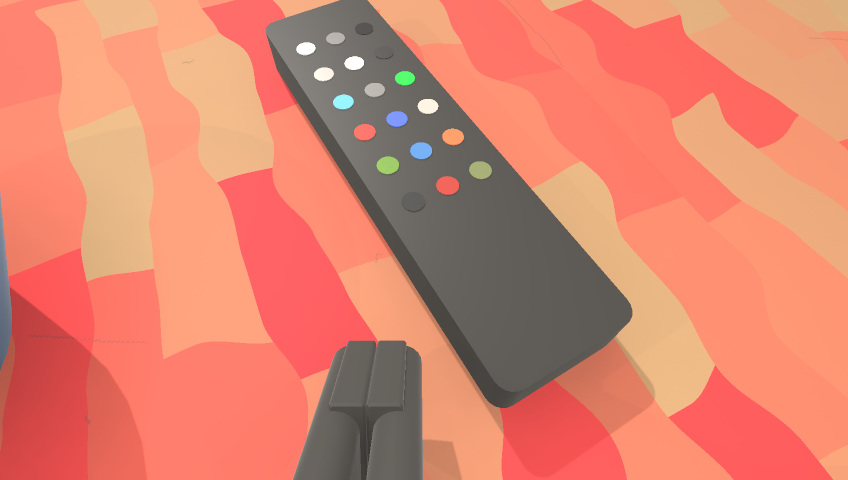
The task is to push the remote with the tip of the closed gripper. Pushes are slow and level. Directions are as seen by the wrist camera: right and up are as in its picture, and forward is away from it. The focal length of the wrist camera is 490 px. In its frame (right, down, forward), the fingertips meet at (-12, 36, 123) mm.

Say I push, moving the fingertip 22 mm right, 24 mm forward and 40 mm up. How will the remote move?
It slides, and turns counterclockwise by about 20° (seen from above).

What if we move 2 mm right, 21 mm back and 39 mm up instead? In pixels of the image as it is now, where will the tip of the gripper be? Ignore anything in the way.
(376, 226)

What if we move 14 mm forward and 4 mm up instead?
(382, 356)
